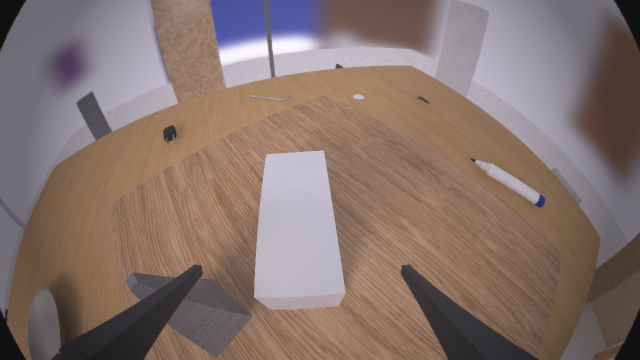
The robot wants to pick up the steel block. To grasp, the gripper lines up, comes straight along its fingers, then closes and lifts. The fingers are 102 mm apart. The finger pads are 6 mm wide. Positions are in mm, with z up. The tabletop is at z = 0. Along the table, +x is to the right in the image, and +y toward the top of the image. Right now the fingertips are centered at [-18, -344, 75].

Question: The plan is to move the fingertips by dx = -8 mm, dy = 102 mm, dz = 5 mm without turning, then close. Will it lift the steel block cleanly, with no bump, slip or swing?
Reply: No.

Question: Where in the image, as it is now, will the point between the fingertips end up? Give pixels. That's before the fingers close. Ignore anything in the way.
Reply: [295, 136]

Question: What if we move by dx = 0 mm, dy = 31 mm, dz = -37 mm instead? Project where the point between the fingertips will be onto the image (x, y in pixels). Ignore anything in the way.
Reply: [304, 249]

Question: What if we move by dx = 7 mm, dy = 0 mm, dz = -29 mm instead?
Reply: [314, 289]
